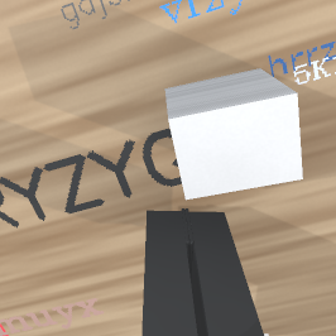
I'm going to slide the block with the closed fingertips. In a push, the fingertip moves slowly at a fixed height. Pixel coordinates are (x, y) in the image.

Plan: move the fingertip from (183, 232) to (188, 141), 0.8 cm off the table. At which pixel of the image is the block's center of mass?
(226, 128)

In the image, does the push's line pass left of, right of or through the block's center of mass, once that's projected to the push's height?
Left of it

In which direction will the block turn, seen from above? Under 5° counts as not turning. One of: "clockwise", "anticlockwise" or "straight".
clockwise
